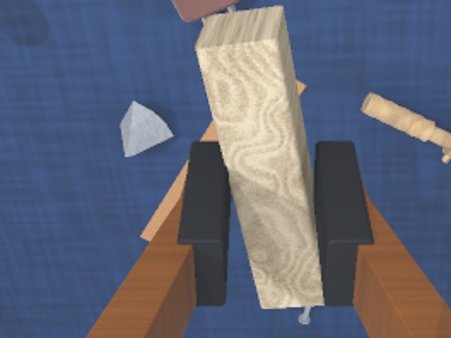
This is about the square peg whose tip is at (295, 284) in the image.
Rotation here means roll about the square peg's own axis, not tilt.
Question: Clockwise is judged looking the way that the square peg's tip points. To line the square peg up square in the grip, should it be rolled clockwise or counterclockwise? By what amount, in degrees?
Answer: counterclockwise, 6 degrees
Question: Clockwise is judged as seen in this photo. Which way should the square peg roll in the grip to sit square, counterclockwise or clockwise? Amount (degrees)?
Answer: counterclockwise, 6 degrees
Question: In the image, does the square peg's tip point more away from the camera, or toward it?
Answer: away
